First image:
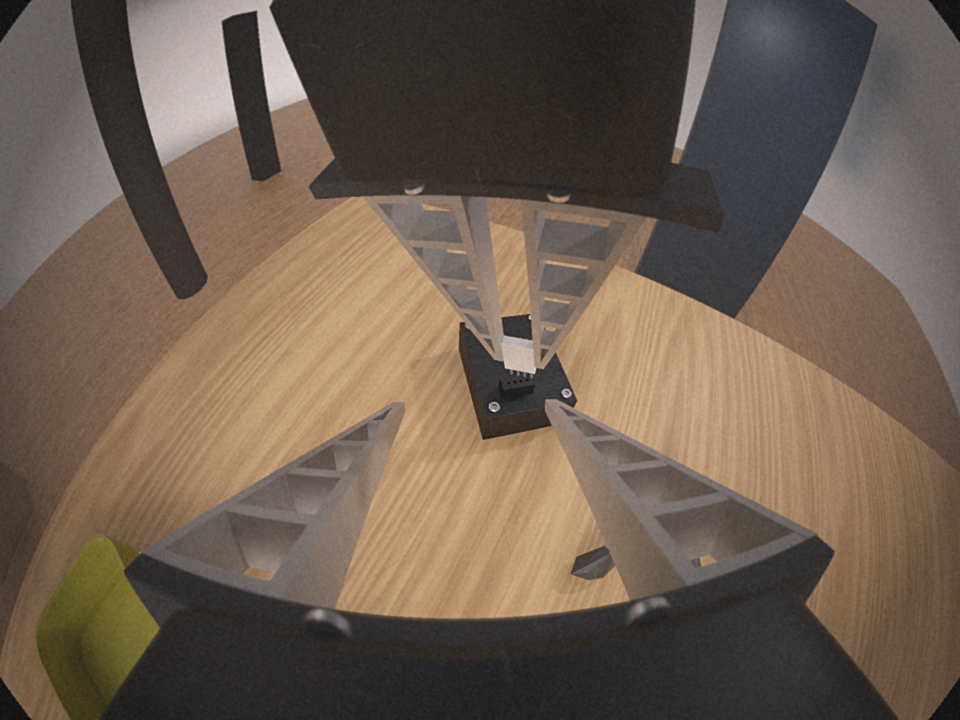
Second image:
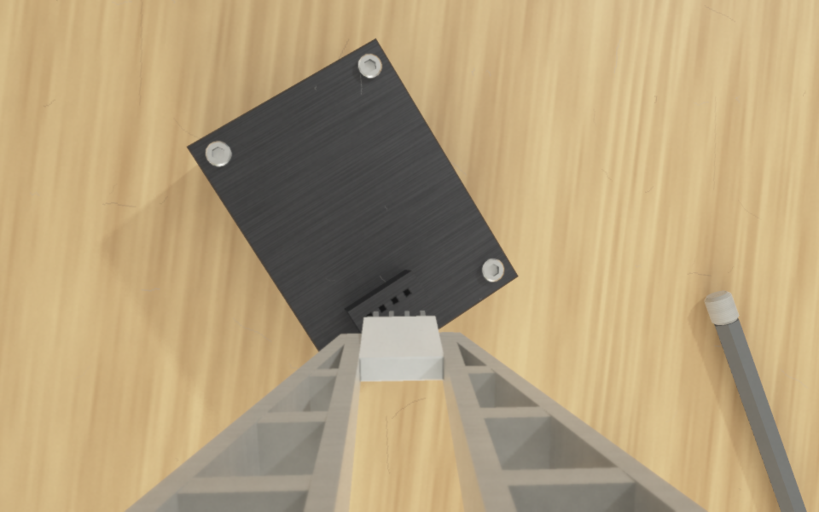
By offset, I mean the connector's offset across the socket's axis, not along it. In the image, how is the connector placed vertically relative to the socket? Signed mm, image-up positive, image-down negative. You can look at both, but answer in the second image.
-1.4 mm
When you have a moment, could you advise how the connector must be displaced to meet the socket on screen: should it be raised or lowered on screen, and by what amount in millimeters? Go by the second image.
Raised, 1.4 mm
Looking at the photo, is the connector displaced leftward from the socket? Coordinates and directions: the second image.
No
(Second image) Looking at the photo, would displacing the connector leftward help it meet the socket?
Yes
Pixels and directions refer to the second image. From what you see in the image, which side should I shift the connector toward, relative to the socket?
The left
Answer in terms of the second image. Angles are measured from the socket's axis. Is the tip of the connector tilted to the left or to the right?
The tip is tilted to the right.
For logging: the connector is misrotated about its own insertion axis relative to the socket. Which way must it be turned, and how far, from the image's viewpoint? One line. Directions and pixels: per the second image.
counterclockwise 30.3 degrees
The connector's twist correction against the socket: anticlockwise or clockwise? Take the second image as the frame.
The twist correction is anticlockwise.
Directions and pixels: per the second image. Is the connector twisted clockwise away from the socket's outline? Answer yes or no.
Yes
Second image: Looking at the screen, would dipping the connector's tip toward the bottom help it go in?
Yes
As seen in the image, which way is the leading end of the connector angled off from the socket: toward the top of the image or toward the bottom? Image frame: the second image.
top
